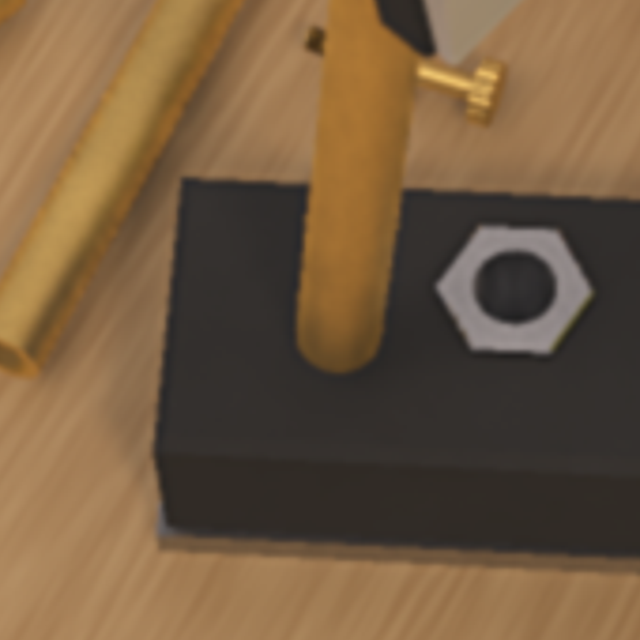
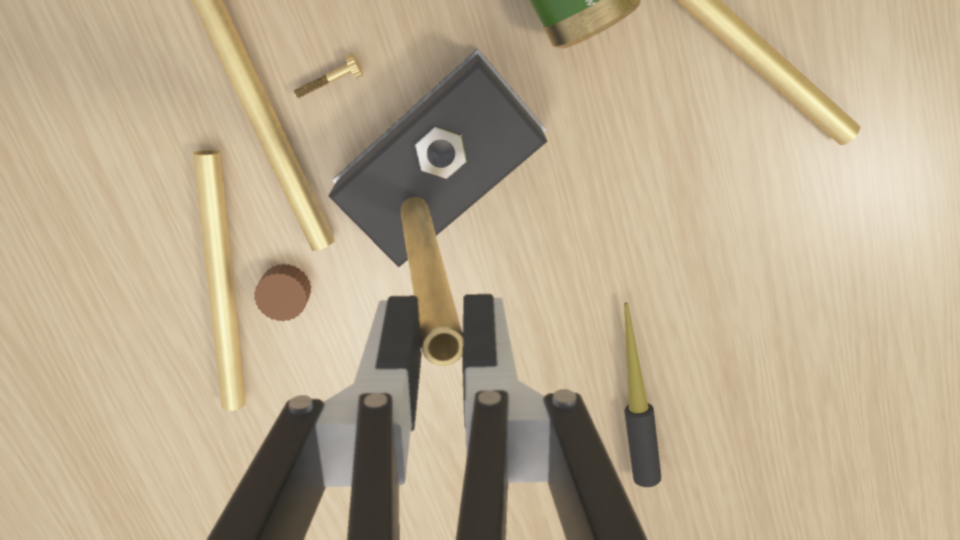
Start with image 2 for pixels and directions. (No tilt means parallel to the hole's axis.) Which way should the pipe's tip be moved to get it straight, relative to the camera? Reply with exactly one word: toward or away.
toward

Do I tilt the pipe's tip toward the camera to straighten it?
Yes.

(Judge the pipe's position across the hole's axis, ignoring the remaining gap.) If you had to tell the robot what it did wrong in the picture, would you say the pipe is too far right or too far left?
I'd say it's too far left.

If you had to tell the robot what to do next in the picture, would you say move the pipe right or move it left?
I'd say move it right.

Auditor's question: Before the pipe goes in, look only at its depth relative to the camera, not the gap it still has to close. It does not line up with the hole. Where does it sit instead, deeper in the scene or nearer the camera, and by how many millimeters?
Deeper in the scene, 23.1 mm

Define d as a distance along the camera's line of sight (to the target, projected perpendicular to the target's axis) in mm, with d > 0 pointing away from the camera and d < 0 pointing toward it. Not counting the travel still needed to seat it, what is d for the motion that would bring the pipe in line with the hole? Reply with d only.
-23.1

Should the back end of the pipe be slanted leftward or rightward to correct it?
It should be slanted leftward.

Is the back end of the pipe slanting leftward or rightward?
It slants rightward.

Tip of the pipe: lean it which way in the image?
Right
